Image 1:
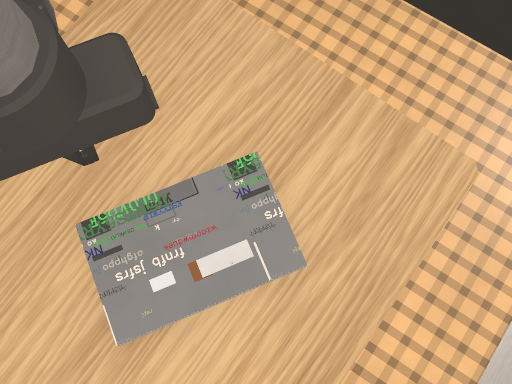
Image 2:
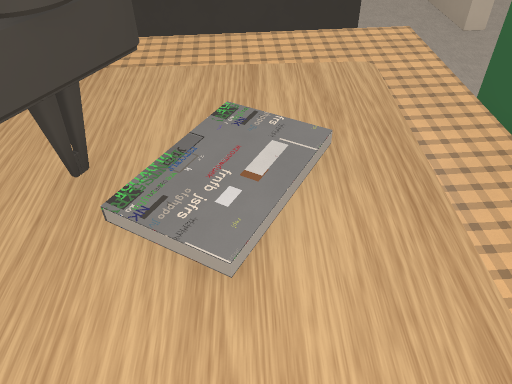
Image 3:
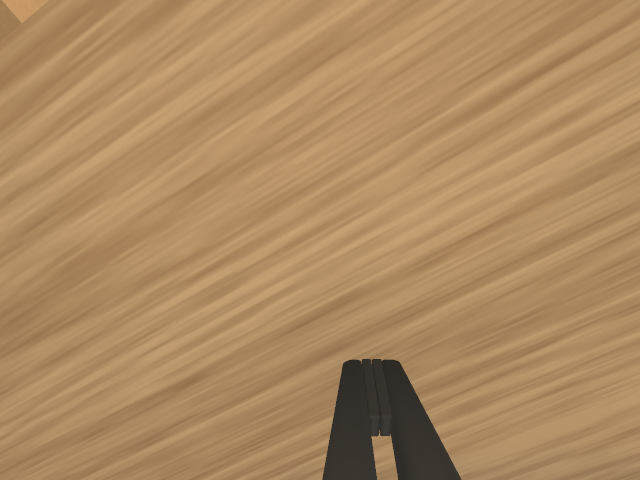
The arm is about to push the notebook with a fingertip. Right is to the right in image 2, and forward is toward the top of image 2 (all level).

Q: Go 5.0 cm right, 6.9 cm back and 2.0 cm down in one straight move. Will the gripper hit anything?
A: Yes
